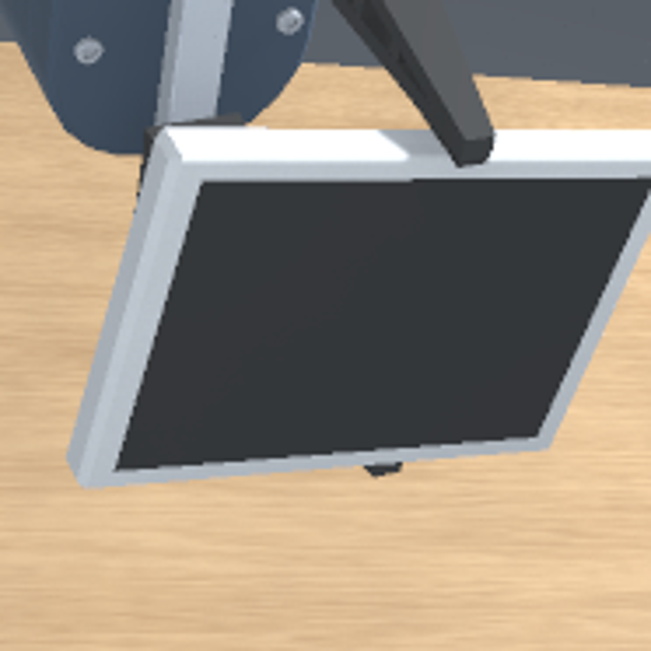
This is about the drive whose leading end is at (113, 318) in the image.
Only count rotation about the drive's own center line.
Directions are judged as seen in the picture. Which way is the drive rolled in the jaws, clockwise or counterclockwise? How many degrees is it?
Counterclockwise, 5.2°
